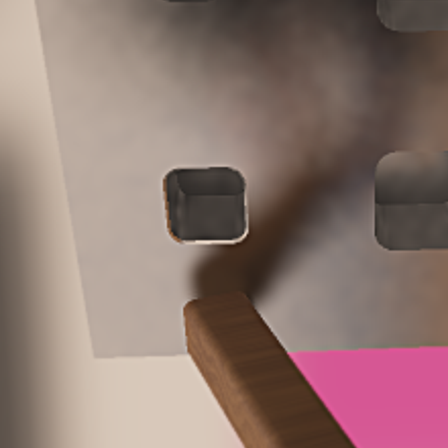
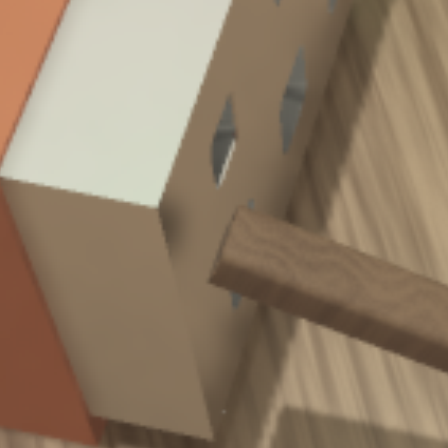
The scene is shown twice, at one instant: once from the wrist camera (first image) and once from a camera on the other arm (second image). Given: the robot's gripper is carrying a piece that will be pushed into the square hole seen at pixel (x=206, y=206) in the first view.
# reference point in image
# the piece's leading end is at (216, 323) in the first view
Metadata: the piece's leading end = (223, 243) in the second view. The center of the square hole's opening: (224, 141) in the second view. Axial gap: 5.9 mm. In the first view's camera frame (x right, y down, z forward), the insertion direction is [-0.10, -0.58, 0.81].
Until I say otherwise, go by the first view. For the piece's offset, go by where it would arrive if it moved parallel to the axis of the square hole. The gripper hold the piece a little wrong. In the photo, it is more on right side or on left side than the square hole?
Right side
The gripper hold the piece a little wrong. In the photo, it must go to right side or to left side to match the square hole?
Left side
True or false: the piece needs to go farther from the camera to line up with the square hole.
False
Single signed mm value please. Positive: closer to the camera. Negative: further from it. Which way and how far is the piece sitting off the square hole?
-21.6
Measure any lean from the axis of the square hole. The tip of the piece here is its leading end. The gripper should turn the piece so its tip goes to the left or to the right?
So the tip goes to the right.
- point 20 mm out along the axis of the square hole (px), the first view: (201, 253)
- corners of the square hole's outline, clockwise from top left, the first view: (163, 170), (242, 169), (247, 240), (171, 242)
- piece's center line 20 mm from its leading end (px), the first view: (250, 374)
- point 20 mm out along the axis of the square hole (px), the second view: (326, 161)
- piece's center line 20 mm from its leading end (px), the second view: (323, 282)
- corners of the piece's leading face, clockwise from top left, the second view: (240, 199), (221, 257), (205, 286), (224, 230)
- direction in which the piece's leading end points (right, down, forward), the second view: [-0.91, -0.35, -0.23]
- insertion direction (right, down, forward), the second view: [-0.98, -0.20, 0.07]
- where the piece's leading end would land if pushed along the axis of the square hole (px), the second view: (192, 237)
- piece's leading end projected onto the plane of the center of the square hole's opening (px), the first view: (217, 309)
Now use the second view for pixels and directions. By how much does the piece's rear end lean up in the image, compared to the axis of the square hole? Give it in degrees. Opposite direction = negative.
-10
